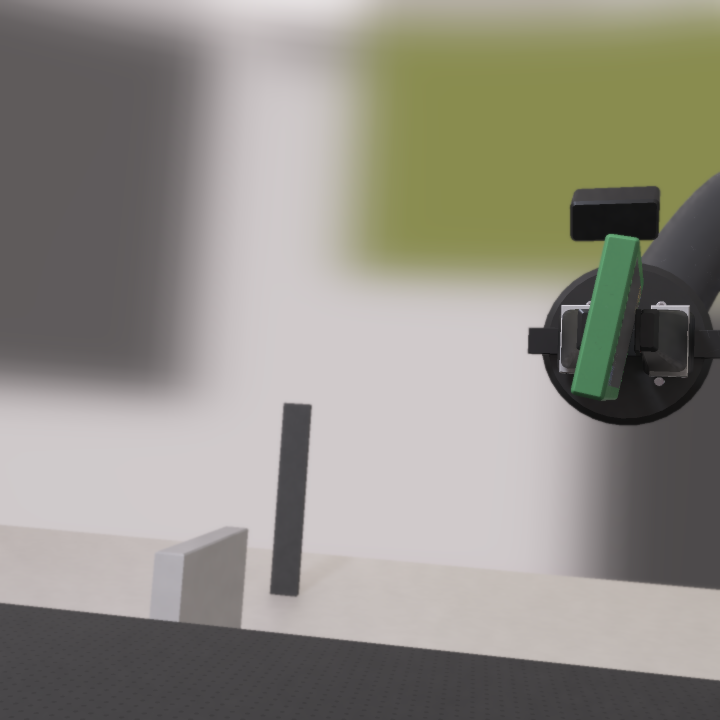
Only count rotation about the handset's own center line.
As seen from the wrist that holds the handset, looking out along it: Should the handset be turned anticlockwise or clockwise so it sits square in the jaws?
clockwise
